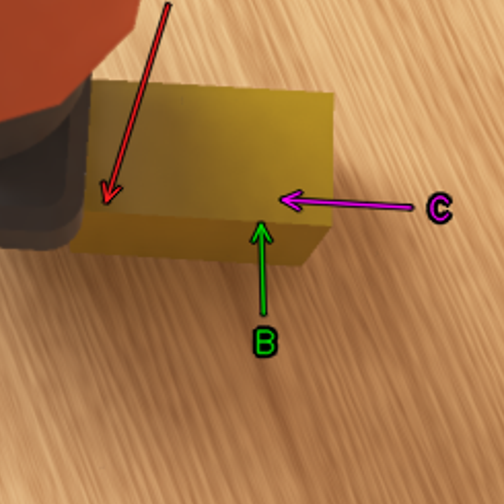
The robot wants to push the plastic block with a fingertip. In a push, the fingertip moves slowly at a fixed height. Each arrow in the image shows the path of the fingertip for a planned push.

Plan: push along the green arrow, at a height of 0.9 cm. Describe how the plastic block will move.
It slides, and turns counterclockwise by about 25° (seen from above).
